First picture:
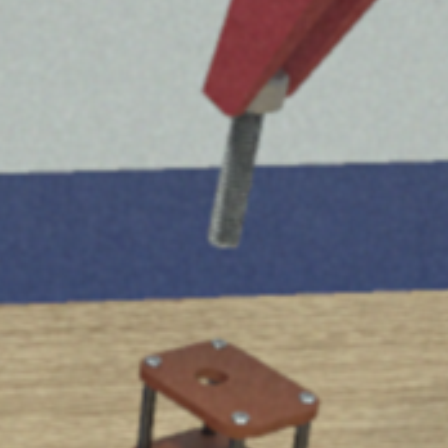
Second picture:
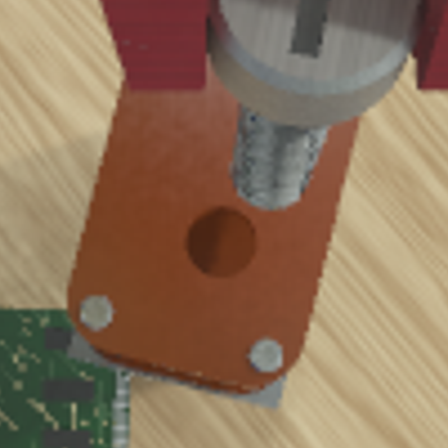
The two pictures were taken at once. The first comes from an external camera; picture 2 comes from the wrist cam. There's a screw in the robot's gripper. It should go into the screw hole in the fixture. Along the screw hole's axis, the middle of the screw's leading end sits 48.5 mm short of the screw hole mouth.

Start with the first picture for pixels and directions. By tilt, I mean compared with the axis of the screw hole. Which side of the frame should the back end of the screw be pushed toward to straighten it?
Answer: Left
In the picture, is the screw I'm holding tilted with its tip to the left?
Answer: Yes
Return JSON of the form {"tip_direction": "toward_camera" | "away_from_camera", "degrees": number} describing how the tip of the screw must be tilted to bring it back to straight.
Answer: {"tip_direction": "toward_camera", "degrees": 3}
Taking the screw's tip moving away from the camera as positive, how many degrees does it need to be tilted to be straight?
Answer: -3°
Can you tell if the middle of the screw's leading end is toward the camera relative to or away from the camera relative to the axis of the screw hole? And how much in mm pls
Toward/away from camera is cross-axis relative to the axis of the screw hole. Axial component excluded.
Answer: 4.7 mm toward
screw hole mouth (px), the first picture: [211, 376]
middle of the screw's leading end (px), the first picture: [223, 240]
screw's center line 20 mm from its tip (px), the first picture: [235, 181]
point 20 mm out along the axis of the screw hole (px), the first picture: [217, 319]
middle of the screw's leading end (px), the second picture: [270, 172]
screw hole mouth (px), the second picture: [221, 242]
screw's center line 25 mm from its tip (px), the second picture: [287, 106]
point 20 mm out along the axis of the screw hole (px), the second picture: [225, 222]
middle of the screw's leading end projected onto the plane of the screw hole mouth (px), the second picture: [250, 232]
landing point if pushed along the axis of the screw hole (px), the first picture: [206, 382]
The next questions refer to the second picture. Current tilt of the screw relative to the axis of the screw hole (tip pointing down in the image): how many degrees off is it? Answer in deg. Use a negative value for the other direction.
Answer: 5
